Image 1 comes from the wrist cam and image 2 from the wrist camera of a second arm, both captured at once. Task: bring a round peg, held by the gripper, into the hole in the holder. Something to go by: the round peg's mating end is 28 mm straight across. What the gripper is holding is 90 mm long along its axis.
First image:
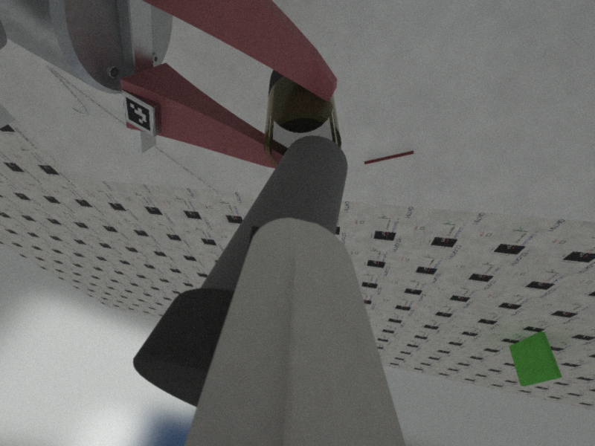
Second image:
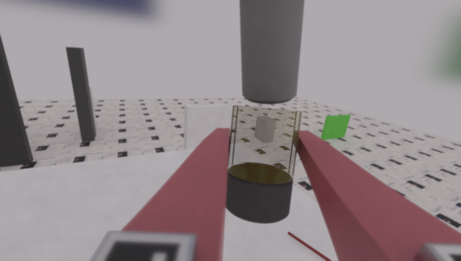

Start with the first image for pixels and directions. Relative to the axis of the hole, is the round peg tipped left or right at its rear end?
Left
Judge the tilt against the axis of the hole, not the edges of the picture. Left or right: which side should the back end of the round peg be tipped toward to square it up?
Right
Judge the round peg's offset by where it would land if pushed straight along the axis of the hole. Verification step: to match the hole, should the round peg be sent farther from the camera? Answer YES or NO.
NO
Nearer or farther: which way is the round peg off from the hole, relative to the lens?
Farther
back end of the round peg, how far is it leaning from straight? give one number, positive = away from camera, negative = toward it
-16°
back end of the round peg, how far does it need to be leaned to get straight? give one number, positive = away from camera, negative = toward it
+16°
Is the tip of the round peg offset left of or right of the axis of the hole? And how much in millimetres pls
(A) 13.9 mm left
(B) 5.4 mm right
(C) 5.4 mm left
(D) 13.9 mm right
B
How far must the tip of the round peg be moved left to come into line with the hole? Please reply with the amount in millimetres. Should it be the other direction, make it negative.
5.4
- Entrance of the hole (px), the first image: (302, 148)
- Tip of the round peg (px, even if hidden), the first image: (315, 165)
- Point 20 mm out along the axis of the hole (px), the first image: (303, 182)
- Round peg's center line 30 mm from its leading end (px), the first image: (299, 205)
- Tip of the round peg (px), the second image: (268, 97)
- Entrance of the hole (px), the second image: (266, 108)
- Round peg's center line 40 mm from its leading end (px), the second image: (271, 9)
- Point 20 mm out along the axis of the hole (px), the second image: (270, 67)
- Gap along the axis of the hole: 6.1 mm
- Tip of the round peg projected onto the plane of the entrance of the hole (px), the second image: (267, 108)
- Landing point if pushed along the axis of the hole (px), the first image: (315, 155)
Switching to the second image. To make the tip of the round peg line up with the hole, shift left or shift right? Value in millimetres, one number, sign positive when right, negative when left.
-0.5
